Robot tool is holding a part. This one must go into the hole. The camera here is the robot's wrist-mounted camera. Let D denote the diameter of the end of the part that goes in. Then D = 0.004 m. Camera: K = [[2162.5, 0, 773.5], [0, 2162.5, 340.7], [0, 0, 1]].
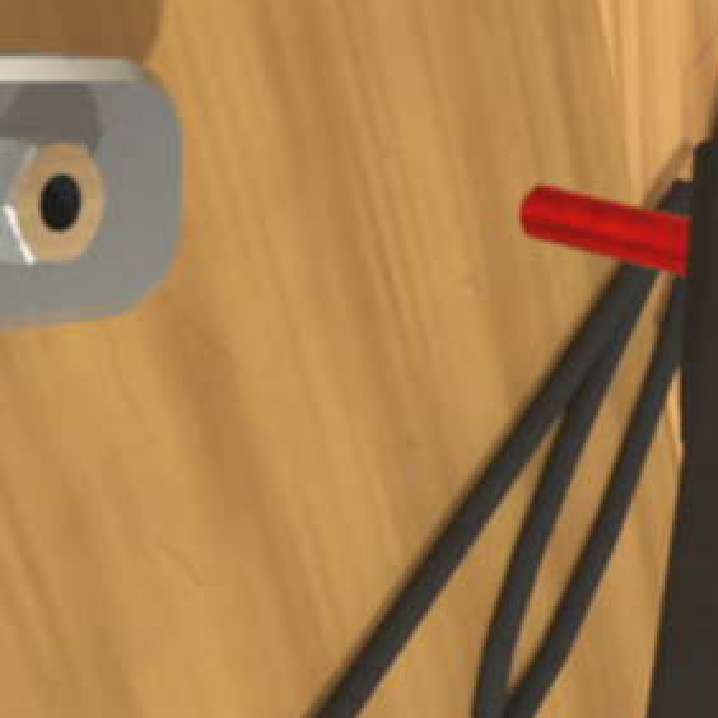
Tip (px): (528, 209)
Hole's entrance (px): (60, 202)
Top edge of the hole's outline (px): (64, 173)
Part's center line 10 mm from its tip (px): (651, 239)
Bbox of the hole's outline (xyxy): [38, 173, 81, 232]
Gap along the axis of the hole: 40.2 mm
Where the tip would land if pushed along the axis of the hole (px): (106, 153)

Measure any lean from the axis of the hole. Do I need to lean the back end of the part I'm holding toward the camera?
Yes.

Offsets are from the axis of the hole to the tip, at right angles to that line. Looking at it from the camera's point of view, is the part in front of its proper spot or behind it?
behind

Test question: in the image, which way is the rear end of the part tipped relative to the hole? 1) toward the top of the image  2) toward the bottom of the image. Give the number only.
2

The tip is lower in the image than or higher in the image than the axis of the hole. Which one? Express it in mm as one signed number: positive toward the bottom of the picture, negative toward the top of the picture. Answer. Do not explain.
-4.4
